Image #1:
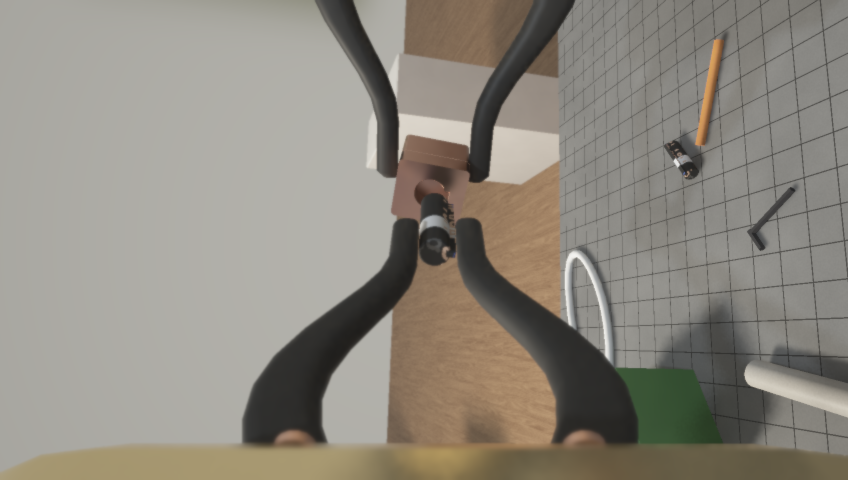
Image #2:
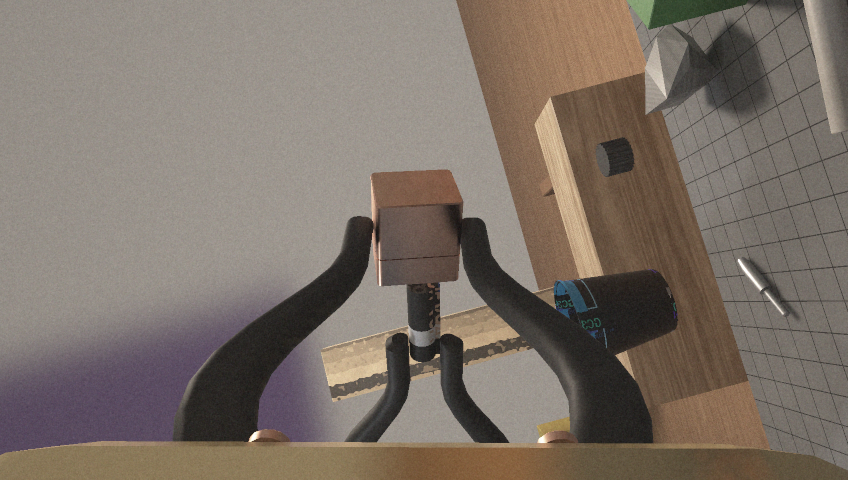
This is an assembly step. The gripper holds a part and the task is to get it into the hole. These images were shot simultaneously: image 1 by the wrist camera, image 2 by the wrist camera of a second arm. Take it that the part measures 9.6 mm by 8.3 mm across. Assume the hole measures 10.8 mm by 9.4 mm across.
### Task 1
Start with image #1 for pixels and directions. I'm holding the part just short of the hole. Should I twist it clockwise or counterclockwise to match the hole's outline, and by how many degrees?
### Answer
Clockwise, 4 degrees.
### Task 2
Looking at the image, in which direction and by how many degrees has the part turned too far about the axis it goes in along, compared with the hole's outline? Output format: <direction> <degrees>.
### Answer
counterclockwise 4
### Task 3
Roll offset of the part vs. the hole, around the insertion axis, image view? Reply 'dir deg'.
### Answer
ccw 4
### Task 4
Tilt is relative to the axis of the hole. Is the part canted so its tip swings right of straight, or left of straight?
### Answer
Left
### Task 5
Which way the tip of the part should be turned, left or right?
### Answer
It should be turned to the right.
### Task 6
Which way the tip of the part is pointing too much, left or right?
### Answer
It points too much to the left.
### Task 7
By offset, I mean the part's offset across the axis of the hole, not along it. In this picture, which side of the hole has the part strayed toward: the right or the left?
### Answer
It has strayed toward the right.
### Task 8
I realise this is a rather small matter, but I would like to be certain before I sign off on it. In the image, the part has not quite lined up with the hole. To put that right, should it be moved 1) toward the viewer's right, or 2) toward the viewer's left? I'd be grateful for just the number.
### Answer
2
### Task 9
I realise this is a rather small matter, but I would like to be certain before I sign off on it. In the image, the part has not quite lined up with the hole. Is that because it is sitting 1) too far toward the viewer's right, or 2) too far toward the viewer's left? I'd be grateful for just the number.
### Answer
1
